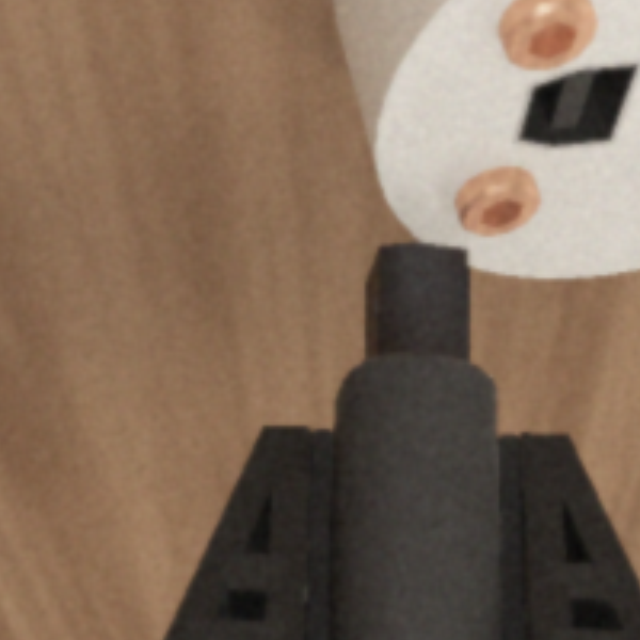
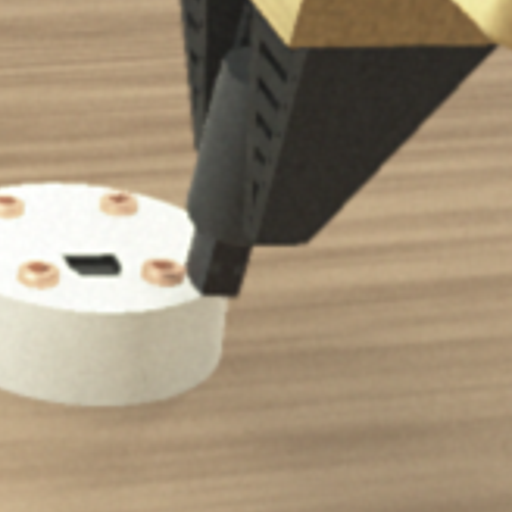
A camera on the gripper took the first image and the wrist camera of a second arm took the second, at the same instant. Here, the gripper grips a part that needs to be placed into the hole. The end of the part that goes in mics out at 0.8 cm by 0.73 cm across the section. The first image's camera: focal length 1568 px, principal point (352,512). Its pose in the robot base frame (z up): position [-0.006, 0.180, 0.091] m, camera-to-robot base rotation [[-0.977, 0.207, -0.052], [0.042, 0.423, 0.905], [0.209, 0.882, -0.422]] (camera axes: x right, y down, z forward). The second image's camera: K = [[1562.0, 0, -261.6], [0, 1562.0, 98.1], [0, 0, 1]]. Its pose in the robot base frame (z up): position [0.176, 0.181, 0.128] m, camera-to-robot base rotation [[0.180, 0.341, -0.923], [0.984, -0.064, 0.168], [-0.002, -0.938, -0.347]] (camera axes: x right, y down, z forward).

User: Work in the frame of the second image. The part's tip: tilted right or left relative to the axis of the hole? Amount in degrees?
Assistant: Left, 6°
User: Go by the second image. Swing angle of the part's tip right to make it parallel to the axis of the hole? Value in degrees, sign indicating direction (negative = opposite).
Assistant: +6
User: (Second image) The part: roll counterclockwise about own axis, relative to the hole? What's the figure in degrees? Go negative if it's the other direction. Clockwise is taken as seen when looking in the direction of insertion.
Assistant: -6
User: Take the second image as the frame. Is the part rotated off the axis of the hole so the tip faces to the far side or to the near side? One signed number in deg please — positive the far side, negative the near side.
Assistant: +12
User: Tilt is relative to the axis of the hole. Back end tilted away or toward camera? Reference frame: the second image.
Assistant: toward
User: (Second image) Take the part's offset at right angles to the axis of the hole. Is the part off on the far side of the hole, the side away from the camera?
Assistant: No
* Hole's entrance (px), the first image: (575,108)
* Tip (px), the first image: (414,267)
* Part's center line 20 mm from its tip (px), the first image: (414,482)
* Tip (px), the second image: (214,282)
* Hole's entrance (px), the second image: (94,265)
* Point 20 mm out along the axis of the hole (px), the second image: (103,149)
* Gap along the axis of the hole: 2.2 mm
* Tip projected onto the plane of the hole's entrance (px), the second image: (212,295)
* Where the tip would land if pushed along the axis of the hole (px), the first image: (408,245)
